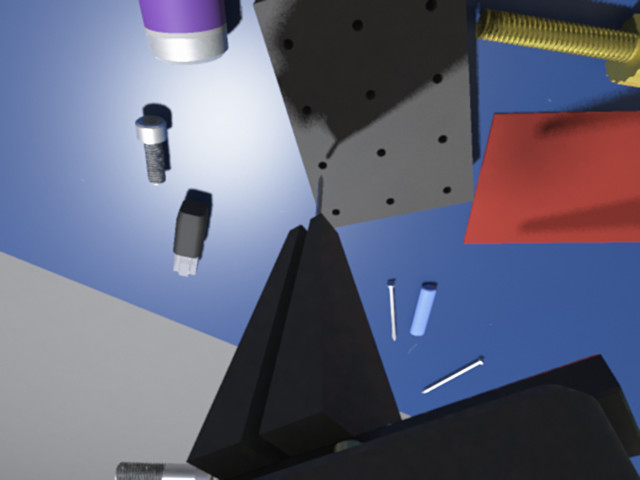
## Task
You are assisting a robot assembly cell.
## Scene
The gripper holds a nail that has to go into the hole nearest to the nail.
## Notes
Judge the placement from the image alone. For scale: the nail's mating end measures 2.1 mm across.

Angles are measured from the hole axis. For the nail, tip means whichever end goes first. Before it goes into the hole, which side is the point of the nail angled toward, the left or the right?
It's angled toward the right.
